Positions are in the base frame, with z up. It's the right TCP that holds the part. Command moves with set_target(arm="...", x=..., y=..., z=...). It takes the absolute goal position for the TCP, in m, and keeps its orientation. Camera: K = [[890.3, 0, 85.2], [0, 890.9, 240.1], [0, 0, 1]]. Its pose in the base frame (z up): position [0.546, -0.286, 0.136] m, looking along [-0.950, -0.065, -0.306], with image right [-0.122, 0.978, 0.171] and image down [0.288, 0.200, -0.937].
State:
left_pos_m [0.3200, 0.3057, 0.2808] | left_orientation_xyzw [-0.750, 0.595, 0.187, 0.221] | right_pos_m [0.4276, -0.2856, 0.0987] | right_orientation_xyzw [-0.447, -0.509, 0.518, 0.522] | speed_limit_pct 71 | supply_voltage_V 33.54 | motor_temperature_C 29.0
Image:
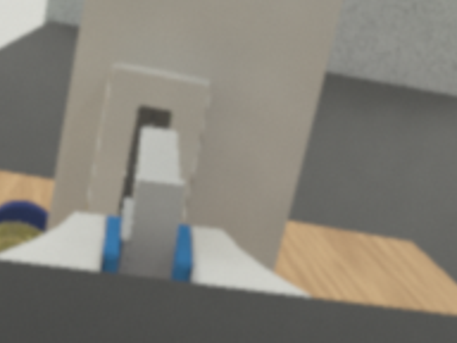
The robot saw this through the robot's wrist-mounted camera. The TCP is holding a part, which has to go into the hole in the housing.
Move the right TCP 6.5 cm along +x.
set_target(arm="right", x=0.4926, y=-0.2856, z=0.0987)
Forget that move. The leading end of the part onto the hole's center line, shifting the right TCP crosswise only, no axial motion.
set_target(arm="right", x=0.4276, y=-0.2874, z=0.0995)
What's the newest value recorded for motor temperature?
29.0 C
